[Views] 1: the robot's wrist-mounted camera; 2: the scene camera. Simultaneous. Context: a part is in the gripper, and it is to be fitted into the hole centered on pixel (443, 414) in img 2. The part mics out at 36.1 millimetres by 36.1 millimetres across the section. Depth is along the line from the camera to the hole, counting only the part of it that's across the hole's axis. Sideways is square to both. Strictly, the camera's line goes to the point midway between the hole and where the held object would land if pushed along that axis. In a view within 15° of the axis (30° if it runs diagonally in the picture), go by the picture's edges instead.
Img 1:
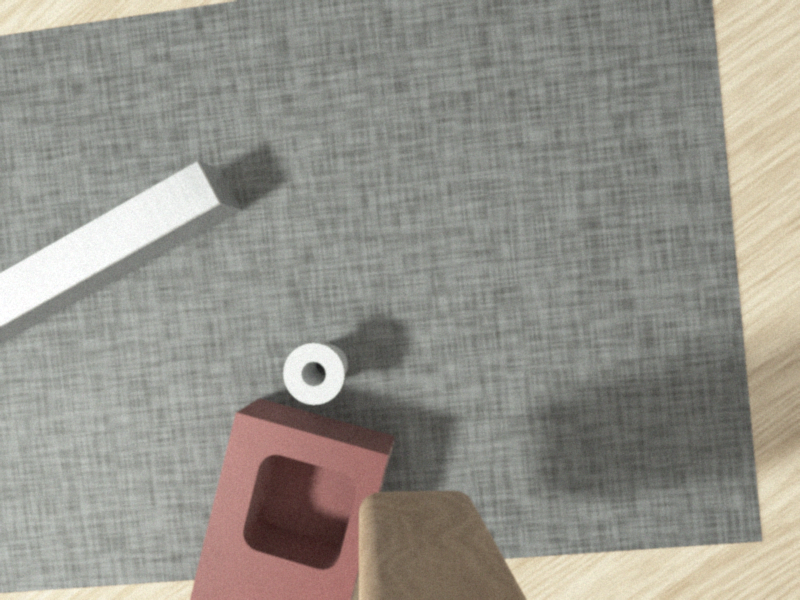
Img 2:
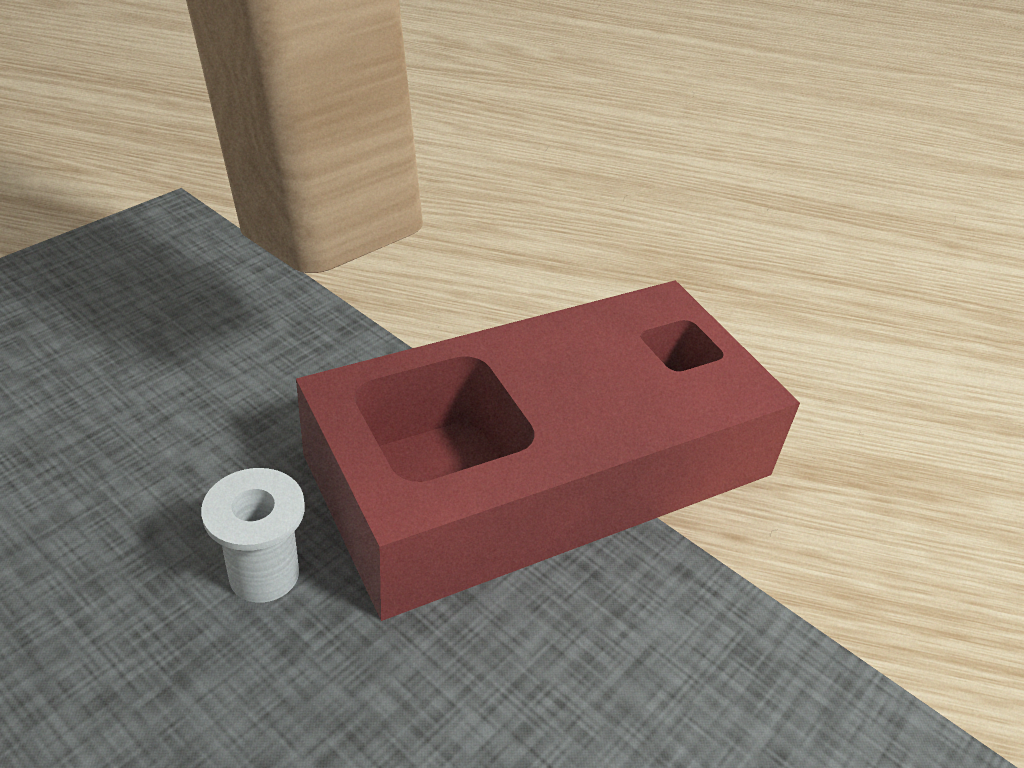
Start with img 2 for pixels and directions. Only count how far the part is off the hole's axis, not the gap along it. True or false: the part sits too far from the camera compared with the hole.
True
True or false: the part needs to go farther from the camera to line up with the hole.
False
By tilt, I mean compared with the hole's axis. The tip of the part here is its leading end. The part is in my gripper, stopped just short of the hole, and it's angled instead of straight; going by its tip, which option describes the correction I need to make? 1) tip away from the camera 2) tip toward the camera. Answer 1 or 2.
1
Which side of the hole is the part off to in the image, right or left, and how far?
Left, 27.0 mm
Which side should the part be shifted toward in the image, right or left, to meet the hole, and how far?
Right, 27.0 mm
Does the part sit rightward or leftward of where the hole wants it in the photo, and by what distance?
Leftward, 27.0 mm
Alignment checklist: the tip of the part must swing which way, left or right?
left
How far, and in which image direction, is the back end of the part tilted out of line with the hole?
6° to the left
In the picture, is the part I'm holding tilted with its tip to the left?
No
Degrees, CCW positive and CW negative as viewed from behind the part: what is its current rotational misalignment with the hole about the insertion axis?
15°
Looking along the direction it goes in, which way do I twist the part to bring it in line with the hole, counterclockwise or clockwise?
Twist it 15° clockwise.
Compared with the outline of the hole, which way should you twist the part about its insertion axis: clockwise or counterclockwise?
Twist it clockwise.
